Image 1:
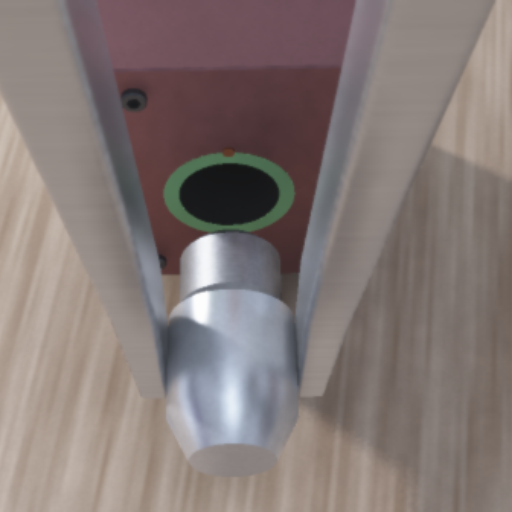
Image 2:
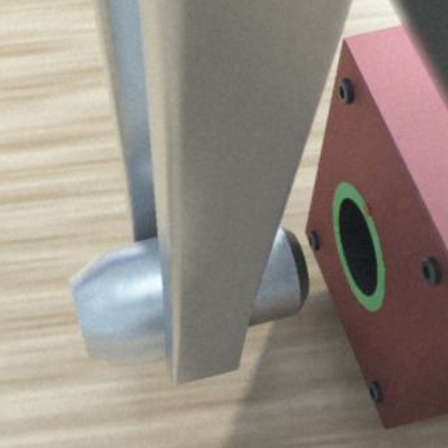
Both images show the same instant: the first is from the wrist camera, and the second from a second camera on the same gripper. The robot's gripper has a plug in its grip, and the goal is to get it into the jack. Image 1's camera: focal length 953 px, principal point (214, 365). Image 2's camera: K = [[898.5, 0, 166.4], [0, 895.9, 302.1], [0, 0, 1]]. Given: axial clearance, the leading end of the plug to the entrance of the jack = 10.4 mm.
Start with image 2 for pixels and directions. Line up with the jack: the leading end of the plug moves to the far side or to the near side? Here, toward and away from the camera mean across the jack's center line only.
near side
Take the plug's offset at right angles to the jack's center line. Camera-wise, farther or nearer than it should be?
Farther
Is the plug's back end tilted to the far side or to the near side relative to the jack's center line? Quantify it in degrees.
0°
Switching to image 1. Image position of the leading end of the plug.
(230, 249)
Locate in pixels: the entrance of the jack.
(229, 195)
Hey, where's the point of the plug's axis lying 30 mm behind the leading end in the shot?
(232, 415)
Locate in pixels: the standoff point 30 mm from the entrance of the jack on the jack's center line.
(231, 352)
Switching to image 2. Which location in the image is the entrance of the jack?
(357, 247)
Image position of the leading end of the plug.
(297, 264)
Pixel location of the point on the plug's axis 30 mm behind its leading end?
(121, 307)
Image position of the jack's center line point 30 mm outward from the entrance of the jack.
(183, 290)
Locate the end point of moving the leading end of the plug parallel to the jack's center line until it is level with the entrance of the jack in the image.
(356, 250)
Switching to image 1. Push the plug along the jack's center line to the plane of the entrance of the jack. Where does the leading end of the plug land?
(229, 198)
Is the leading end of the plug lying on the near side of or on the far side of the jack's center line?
far side
